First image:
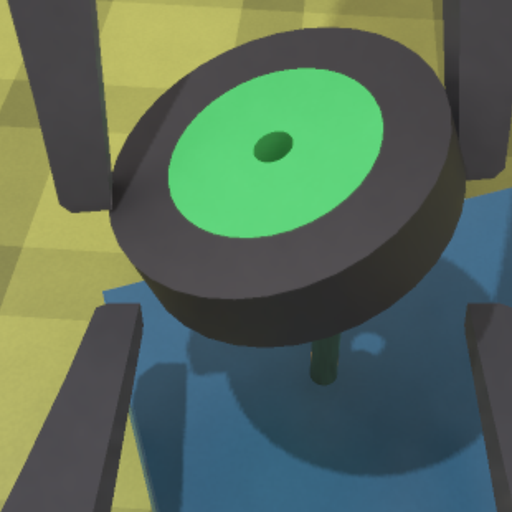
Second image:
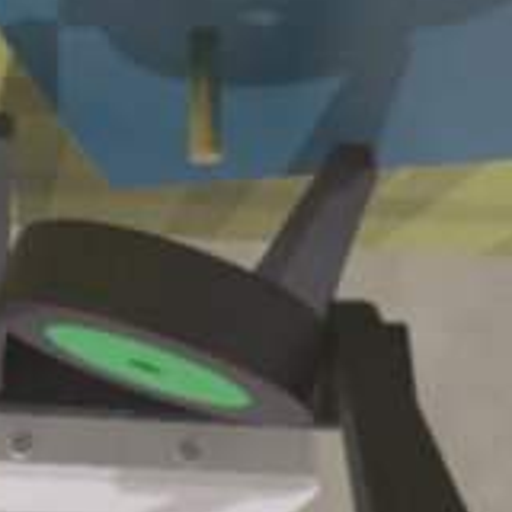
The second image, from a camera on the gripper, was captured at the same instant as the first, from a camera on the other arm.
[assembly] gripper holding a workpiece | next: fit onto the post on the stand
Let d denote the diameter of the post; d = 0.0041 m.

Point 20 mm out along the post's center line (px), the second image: (209, 307)
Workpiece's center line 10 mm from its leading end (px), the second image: (147, 365)
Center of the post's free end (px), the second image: (206, 157)

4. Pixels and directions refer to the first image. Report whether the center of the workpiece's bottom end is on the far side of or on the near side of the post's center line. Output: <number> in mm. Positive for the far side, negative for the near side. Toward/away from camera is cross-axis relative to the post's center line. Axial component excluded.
0

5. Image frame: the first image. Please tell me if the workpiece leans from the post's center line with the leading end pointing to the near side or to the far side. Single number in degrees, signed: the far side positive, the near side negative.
4

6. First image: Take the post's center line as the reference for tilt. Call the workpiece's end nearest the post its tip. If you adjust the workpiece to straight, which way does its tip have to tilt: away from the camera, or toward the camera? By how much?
Toward the camera, 4 degrees
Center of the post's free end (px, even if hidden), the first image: (329, 296)
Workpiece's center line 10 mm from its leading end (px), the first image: (273, 148)
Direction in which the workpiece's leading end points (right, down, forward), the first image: [0.29, 0.66, 0.69]
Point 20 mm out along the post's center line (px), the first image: (337, 194)

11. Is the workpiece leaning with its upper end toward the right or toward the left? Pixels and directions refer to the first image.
Its upper end is leaning toward the left.
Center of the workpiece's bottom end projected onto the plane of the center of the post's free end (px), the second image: (172, 154)
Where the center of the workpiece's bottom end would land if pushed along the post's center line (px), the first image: (295, 292)
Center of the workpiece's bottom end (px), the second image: (173, 288)
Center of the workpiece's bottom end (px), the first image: (299, 202)
